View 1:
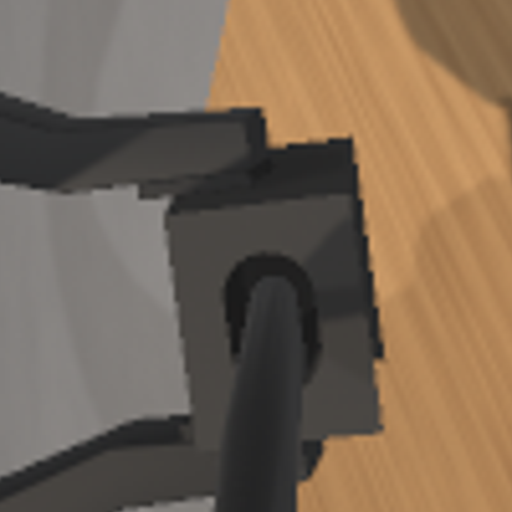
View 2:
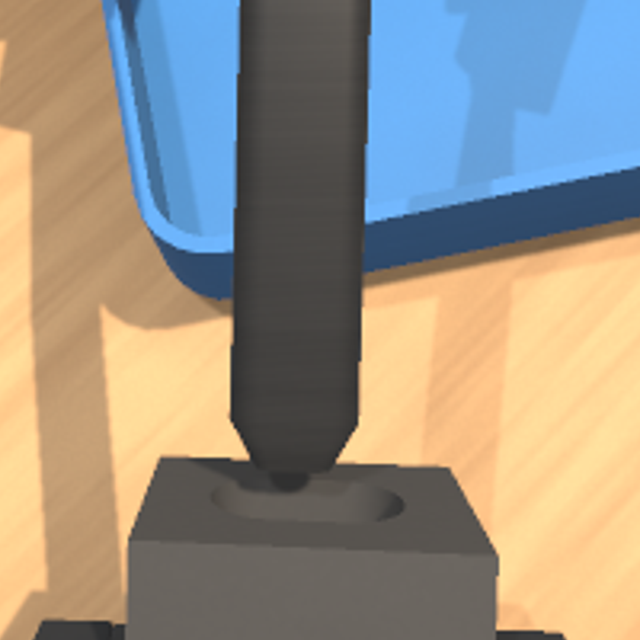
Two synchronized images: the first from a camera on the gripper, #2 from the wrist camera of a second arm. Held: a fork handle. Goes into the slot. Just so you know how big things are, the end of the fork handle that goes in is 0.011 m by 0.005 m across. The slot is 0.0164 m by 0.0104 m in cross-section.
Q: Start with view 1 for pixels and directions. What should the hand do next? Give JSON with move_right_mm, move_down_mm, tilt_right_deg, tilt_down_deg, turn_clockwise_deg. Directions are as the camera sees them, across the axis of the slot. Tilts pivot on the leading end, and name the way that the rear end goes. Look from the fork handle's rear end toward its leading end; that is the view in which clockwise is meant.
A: {"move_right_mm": -0.8, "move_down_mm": 1.4, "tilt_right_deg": 0, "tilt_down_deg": 0, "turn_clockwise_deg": 0}
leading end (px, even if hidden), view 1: (279, 316)
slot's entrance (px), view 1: (272, 323)
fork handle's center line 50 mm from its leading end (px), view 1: (260, 461)
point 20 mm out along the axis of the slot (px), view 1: (267, 370)
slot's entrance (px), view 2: (307, 499)
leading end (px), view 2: (292, 466)
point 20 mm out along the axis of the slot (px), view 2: (313, 263)
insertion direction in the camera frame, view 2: [-0.02, 1.00, 0.04]
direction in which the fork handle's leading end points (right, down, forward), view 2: [-0.02, 1.00, 0.04]
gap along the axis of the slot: 2.4 mm
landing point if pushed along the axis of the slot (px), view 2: (292, 494)
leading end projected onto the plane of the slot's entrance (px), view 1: (279, 311)
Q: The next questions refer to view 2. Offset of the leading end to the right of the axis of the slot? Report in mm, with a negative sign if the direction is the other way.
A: -1.3
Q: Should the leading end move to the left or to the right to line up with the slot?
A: right
